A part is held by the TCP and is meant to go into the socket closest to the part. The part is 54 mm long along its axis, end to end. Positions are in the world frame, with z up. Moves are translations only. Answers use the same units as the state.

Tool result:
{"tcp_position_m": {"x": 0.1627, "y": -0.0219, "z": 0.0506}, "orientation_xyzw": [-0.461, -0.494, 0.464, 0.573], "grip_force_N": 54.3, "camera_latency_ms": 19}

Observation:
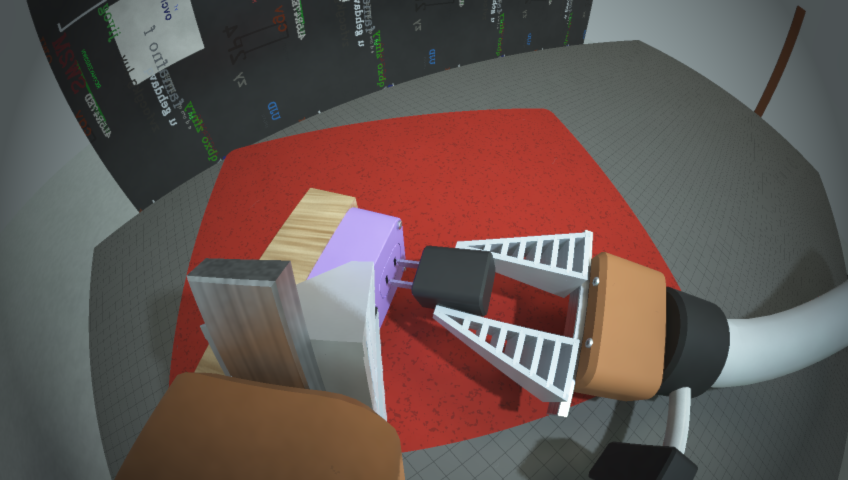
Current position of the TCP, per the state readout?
{"x": 0.1627, "y": -0.0219, "z": 0.0506}
